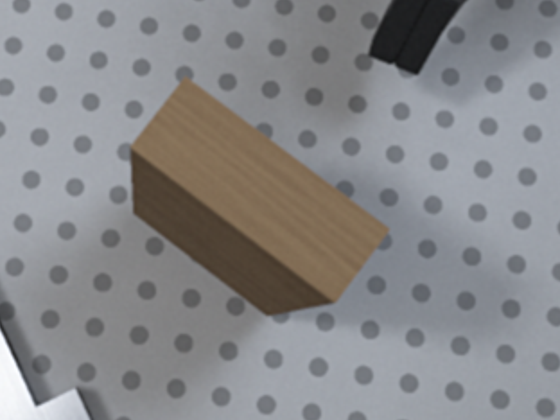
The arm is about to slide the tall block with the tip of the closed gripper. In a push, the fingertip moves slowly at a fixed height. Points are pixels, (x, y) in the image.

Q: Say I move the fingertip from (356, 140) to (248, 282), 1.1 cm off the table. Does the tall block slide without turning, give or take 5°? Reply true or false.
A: false
